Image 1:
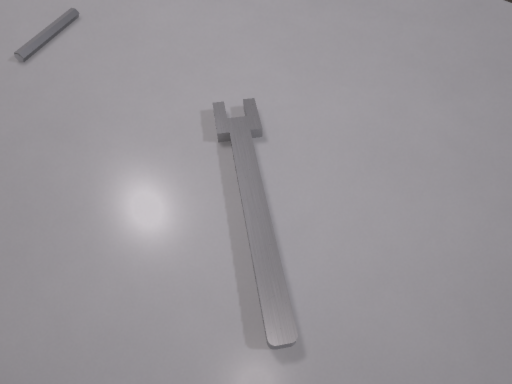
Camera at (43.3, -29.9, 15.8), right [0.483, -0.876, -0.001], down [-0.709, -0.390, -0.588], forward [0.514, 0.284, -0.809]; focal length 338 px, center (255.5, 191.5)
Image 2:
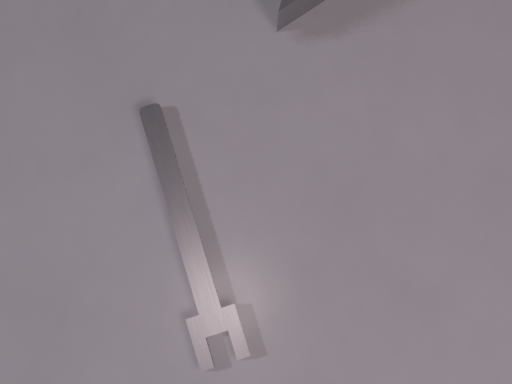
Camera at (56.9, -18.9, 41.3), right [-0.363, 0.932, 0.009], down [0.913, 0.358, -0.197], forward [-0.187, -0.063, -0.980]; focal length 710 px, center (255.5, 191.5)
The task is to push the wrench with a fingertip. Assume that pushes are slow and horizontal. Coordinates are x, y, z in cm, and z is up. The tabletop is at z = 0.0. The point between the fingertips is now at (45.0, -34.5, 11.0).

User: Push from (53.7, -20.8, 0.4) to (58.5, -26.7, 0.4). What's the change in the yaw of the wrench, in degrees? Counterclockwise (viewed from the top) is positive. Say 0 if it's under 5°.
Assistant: -44
